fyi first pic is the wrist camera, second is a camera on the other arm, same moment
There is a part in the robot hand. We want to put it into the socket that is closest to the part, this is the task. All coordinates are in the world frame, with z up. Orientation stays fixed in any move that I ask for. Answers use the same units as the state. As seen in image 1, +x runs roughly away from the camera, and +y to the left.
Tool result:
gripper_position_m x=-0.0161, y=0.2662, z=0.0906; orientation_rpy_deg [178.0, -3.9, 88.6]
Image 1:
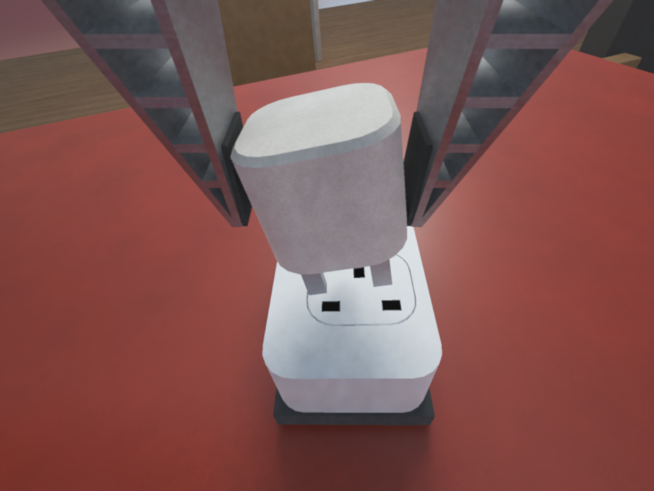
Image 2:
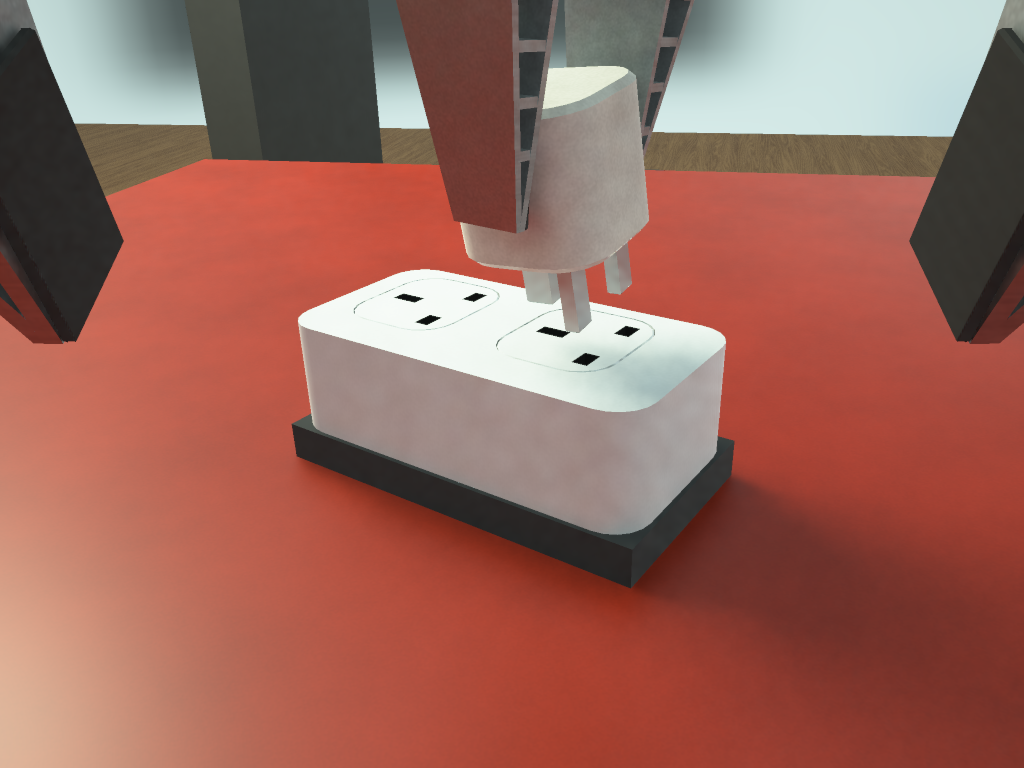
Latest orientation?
[178.0, -3.9, 88.6]
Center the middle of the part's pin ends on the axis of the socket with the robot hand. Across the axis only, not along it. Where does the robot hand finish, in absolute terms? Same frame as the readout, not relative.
x=-0.0164, y=0.2622, z=0.0906
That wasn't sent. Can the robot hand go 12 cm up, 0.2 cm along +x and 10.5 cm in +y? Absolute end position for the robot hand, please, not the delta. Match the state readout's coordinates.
x=-0.0141, y=0.3712, z=0.2106
